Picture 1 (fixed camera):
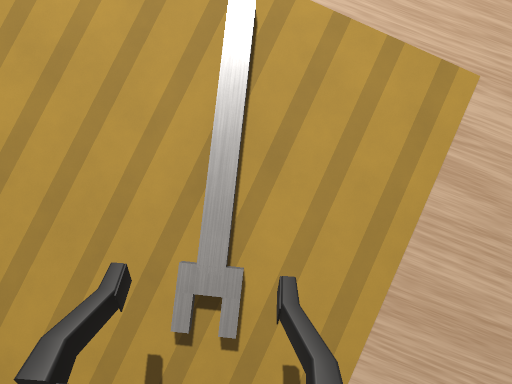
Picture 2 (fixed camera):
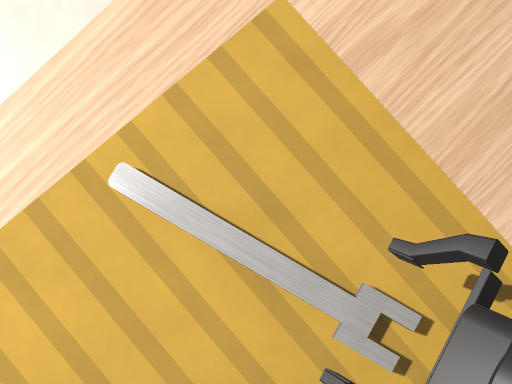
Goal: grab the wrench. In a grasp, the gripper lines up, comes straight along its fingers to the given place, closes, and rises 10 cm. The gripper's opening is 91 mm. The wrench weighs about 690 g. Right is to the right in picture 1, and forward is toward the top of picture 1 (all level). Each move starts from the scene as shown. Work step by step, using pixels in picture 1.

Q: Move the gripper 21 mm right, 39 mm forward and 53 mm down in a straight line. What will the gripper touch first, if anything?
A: Path of the gripper's tip: (203, 278) to (241, 215)
Height above the table: 70 mm to 18 mm
Nothing is in the way.
Answer: Nothing

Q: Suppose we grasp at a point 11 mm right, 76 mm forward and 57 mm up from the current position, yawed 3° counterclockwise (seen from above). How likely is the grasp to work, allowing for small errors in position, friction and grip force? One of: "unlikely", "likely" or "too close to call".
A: Open fingertips: (120, 131) and (308, 137)
Their height above the table: 127 mm
Way in: clear.
Between the pads: nothing. They close 140 mm to the side of it.
Answer: unlikely

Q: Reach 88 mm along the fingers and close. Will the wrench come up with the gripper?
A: Open fingertips: (161, 174) and (280, 183)
Their height above the table: 14 mm
Way in: clear.
The fingers overlap it by 10 mm from their tips.
Width at the pads: 22 mm
Once gripped, the pads press on it head-on.
Weight: about 690 g
Center of mass: (222, 175)
The pads can hold that.
Answer: Yes.

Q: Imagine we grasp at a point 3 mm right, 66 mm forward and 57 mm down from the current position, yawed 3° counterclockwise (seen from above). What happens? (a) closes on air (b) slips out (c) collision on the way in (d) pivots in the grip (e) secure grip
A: Open fingertips: (159, 178) and (278, 182)
Their height above the table: 14 mm
Way in: clear.
The fingers overlap it by 10 mm from their tips.
Width at the pads: 23 mm
Once gripped, the pads press on it about 5° from head-on.
Weight: about 690 g
Center of mass: (222, 175)
The pads can hold that.
Answer: e

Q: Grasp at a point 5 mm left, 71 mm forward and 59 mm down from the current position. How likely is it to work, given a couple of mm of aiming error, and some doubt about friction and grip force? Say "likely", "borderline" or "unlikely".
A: Open fingertips: (149, 170) and (266, 179)
Their height above the table: 11 mm
Way in: clear.
The fingers overlap it by 14 mm from their tips.
Width at the pads: 22 mm
Once gripped, the pads press on it head-on.
Weight: about 690 g
Center of mass: (222, 175)
The pads can hold that.
Answer: likely
